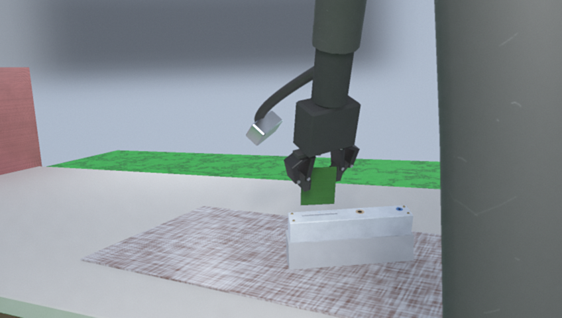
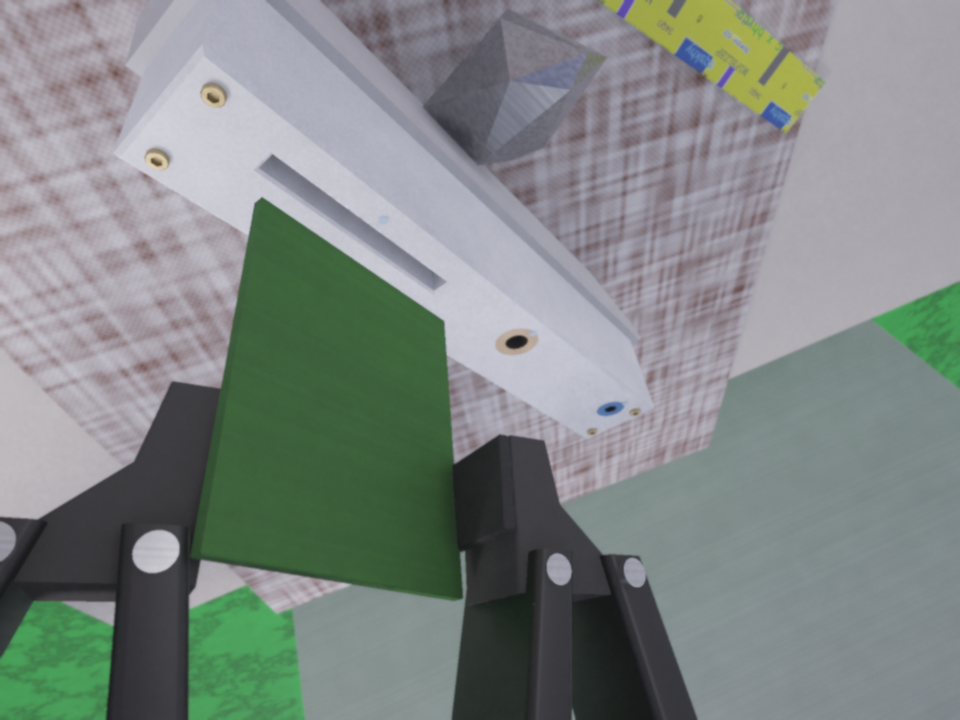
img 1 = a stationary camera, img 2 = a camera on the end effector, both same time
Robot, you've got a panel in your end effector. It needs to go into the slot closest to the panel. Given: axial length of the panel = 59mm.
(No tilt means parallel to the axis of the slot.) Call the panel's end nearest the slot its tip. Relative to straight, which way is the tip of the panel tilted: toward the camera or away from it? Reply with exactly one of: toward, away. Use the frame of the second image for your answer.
toward
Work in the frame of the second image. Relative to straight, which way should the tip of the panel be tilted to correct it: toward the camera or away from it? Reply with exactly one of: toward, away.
away
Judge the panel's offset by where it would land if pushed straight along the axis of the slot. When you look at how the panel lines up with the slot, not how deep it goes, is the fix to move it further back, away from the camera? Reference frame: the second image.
Yes
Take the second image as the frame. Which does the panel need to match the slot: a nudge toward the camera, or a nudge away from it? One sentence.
It needs a nudge away from the camera.
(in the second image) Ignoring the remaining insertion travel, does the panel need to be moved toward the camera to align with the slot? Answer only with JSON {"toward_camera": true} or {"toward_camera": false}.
{"toward_camera": false}
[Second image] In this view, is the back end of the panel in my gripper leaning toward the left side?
Yes
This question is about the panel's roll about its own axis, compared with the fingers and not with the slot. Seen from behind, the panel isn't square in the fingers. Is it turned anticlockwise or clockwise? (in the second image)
clockwise
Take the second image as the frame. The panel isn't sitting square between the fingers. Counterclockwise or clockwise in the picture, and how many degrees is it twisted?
Clockwise, 24.7°
